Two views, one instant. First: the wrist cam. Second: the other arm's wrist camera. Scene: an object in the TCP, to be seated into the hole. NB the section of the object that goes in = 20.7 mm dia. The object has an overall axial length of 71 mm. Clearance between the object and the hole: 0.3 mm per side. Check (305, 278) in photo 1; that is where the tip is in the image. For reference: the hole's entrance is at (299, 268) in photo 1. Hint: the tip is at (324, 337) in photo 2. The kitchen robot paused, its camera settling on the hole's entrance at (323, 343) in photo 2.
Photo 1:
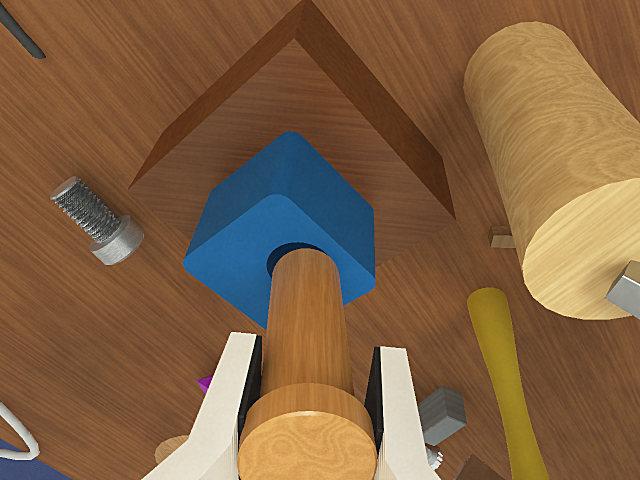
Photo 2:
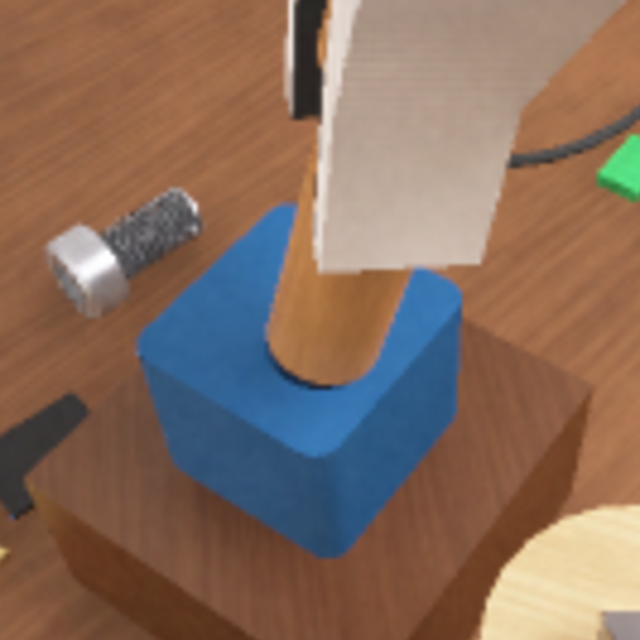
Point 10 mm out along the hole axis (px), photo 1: (296, 290)
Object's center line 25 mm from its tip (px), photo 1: (306, 325)
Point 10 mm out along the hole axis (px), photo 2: (319, 308)
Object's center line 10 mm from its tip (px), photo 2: (335, 303)
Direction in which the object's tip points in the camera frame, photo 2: [-0.24, 0.55, 0.80]
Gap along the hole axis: 4.5 mm
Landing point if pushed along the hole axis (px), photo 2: (325, 352)
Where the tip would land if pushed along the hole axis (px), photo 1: (307, 268)
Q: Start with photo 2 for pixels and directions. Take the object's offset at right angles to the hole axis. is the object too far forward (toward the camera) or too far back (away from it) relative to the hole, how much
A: too far forward, 2.2 mm
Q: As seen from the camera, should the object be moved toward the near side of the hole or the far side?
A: far
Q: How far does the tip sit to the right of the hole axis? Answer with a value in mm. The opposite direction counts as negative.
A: +0.2
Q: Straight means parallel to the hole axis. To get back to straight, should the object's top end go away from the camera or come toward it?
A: Away
